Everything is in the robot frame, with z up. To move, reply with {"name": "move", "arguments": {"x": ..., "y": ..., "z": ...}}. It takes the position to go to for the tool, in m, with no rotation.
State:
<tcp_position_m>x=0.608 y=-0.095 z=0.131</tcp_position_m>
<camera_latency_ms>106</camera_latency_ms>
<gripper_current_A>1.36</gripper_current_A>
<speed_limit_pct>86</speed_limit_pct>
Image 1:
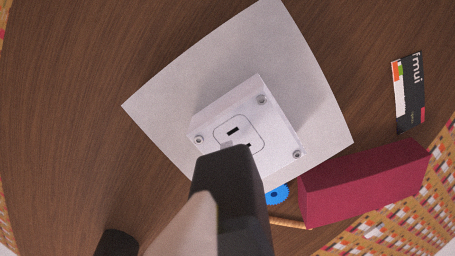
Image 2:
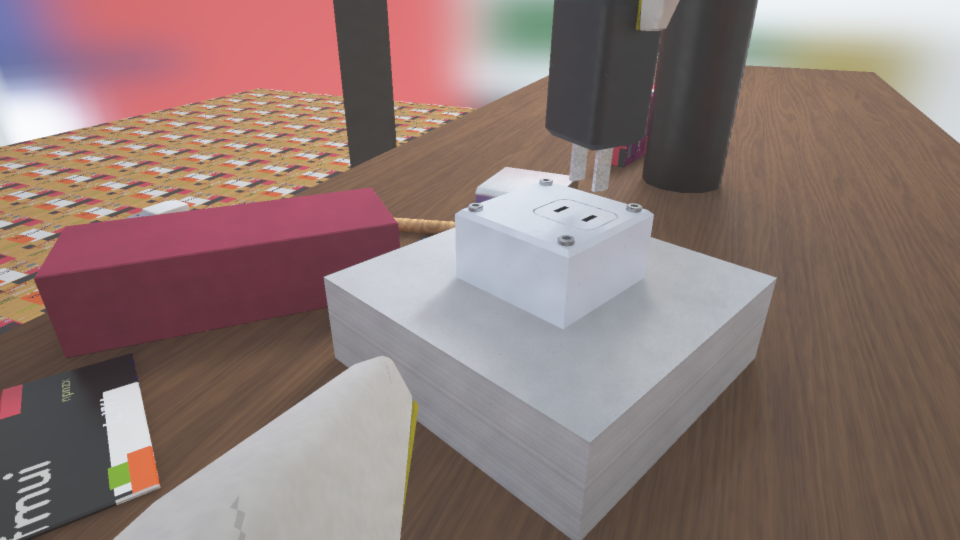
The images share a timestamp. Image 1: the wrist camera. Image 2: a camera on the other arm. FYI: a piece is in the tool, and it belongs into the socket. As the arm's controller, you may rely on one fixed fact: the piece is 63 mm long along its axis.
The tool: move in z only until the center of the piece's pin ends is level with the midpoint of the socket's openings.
{"name": "move", "arguments": {"x": 0.608, "y": -0.095, "z": 0.121}}

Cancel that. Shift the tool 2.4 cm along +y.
{"name": "move", "arguments": {"x": 0.608, "y": -0.071, "z": 0.131}}

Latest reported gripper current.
1.36 A
